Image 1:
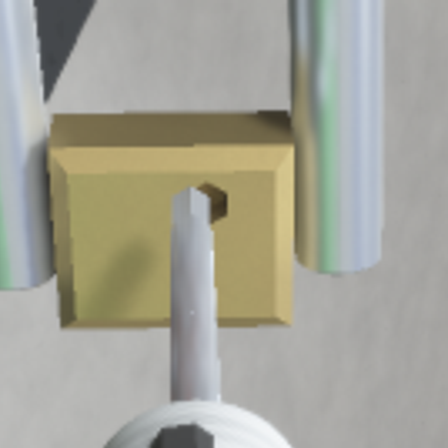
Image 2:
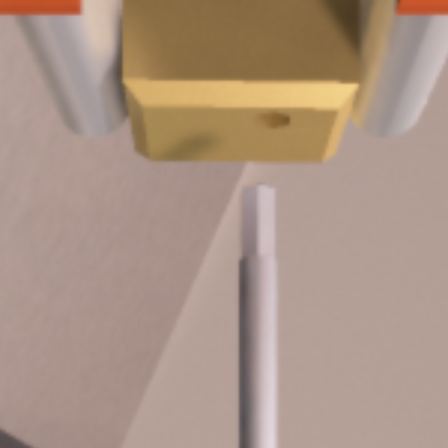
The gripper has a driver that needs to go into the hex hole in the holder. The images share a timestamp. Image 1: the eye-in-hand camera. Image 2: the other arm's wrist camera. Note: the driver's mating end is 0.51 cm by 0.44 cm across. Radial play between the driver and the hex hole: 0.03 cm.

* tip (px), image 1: (190, 205)
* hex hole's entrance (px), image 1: (207, 204)
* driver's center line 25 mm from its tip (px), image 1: (192, 284)
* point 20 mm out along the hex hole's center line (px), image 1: (209, 263)
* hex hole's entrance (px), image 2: (271, 120)
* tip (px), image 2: (257, 188)
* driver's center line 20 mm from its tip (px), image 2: (257, 334)
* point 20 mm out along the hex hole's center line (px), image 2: (271, 261)
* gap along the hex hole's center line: 11 mm
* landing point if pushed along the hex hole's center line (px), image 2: (257, 108)
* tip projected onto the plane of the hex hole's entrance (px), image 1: (189, 174)

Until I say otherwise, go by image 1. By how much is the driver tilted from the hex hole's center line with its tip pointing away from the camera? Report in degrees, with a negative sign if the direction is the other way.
0

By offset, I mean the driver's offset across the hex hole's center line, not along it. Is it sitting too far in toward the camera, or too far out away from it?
Too far in toward the camera

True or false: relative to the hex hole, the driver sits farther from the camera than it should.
False

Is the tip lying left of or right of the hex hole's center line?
left

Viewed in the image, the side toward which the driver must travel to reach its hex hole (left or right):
Right
